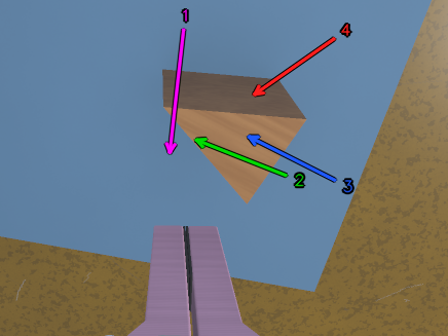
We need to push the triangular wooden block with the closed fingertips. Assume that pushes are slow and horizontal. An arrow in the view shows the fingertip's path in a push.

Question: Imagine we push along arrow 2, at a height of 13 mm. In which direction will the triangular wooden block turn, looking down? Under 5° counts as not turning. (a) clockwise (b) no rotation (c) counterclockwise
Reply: a
